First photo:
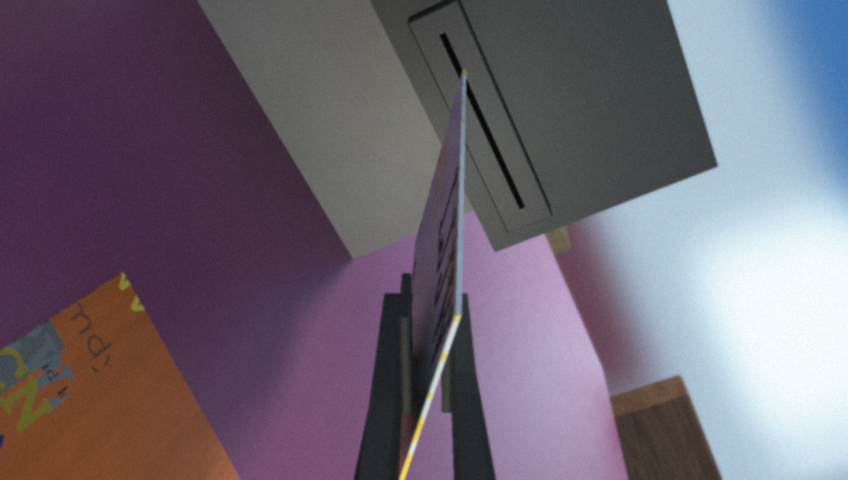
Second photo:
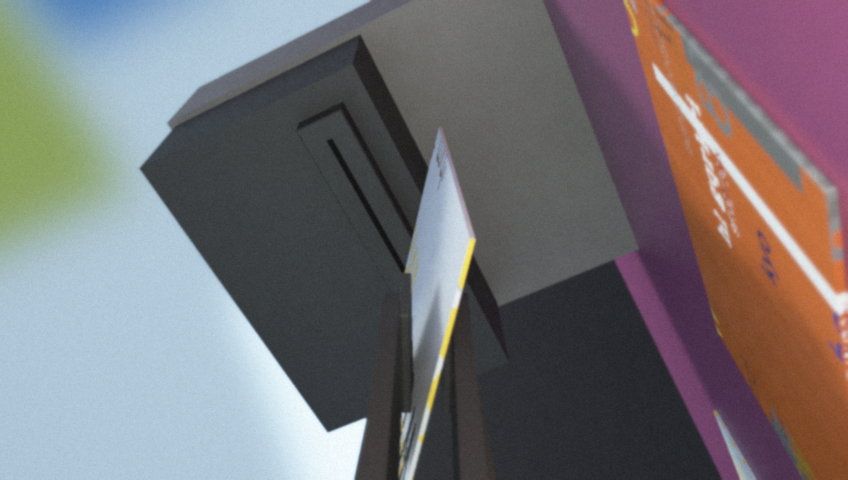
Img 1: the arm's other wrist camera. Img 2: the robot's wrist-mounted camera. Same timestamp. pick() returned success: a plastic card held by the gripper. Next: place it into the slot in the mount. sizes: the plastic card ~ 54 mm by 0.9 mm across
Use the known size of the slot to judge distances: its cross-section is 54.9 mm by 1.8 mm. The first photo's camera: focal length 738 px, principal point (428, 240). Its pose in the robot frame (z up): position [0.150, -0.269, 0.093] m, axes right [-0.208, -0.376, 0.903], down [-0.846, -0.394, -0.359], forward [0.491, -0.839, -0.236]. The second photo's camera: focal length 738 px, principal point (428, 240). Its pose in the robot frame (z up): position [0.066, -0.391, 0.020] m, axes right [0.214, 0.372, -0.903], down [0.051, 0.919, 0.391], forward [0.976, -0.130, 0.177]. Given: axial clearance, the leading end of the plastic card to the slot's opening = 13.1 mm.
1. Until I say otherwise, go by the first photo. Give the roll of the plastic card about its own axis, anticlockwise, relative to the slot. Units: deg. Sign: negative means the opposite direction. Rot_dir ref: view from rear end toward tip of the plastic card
-38
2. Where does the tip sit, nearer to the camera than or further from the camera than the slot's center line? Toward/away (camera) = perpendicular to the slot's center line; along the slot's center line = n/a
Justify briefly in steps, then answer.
The first photo: tip at (438, 163), slot at (484, 126)
The second photo: tip at (417, 223), slot at (375, 220)
Let g be the gap along the axis, d the offset away from the first photo's camera, and s the offset to the right in the first photo
s ≈ -12.4 mm
In the first photo it looks 8.2 mm out along the axis: 0.35 g + 0.93 d + 0.08 s = 8.2
In the second photo it looks -0.3 mm out along the axis: 0.44 g - 0.89 d + 0.14 s = -0.3
Solving: g = 13.2 mm, d = 4.9 mm
Final answer: further
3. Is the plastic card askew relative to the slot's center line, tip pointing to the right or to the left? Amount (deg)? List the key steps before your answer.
Tip at (438, 163)
50 mm back along its center line: (429, 289)
If it were straight, that would be at (433, 262)
The difference has a component of 5.4 px to the left
At about 4.91 px/mm, that's 5.4 / 4.91 = 1.1 mm
Its rear end leans asin(1.1 / 50) = 1° that way, so its tip points to the right
Final answer: right, 1°
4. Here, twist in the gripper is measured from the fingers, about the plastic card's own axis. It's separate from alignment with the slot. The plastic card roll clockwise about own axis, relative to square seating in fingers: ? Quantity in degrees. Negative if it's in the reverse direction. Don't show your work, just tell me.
13
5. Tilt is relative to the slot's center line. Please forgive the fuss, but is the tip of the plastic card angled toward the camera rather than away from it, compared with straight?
Yes
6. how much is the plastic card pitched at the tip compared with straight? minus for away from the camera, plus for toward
+7°
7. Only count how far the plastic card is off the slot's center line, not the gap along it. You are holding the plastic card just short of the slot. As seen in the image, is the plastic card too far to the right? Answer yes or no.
No
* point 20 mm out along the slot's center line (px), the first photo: (487, 154)
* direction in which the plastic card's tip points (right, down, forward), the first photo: [0.05, -0.60, 0.80]
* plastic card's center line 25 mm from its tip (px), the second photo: (420, 256)
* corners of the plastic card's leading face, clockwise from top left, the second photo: (437, 131), (440, 132), (399, 307), (396, 306)
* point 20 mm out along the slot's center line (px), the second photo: (372, 253)
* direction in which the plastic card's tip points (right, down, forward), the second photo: [-0.04, -0.34, 0.94]
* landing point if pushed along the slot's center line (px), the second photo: (417, 202)
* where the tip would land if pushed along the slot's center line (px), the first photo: (439, 144)
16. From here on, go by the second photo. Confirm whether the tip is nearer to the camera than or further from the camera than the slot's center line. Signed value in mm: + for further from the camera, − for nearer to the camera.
-6.0
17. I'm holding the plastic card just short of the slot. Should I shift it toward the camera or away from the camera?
I should shift it away from the camera.
